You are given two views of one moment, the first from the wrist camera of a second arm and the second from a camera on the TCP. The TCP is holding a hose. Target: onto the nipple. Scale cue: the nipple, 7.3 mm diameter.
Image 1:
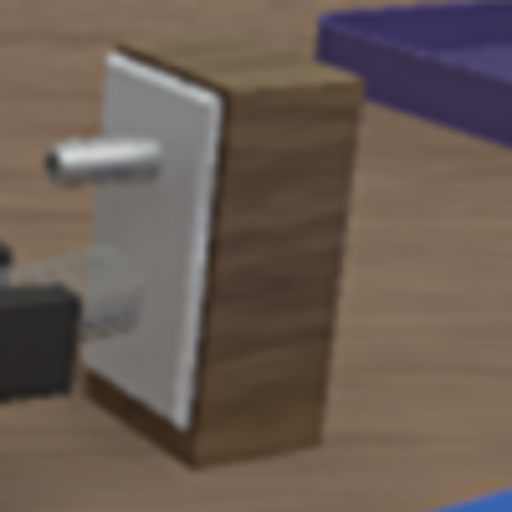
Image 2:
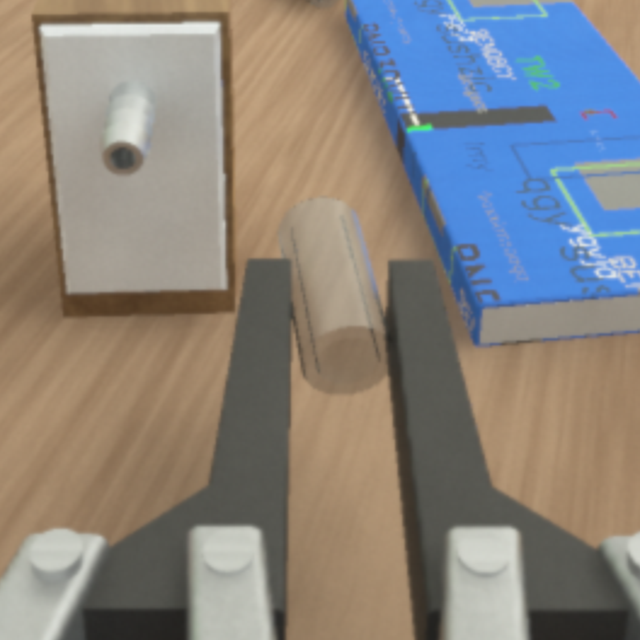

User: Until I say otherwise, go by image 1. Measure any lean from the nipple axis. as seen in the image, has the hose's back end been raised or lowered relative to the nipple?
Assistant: it's been lowered.
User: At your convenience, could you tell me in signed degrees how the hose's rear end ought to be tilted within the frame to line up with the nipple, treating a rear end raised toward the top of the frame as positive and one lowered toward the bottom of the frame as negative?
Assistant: +4.8°
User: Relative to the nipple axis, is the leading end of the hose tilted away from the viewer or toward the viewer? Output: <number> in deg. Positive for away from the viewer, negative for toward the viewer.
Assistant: 3.3
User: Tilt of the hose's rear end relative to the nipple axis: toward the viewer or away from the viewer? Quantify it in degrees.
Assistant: 3.3° toward
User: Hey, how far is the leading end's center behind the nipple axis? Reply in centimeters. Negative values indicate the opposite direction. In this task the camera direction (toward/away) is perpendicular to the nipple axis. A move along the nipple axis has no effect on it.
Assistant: -2.3
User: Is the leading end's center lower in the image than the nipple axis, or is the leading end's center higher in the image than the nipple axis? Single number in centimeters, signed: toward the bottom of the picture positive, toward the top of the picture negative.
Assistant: 1.8
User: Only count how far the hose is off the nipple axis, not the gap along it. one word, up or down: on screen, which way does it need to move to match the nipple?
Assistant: up
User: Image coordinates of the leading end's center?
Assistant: x=116, y=288
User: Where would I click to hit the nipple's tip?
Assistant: x=52, y=166
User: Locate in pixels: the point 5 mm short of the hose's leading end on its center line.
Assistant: x=86, y=295
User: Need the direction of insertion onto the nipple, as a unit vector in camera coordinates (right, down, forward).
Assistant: [0.86, -0.07, 0.51]
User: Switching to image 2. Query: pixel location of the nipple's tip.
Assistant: x=122, y=158
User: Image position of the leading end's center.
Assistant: x=318, y=228
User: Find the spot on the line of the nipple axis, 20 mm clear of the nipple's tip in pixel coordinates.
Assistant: x=107, y=244
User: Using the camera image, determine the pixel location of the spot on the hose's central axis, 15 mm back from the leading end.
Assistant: x=335, y=302
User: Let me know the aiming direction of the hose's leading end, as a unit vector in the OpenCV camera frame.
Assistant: [-0.14, -0.48, 0.87]
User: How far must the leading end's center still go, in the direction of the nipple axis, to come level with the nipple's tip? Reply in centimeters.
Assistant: 0.6 cm
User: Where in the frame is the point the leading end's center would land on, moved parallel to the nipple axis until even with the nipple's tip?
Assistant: x=315, y=202
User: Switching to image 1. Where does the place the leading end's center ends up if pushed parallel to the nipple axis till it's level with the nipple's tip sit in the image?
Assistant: x=156, y=283
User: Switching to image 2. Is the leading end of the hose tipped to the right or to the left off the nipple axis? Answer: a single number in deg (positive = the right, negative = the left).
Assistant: -4.9
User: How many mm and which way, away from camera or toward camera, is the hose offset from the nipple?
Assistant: 7 mm away from the camera.
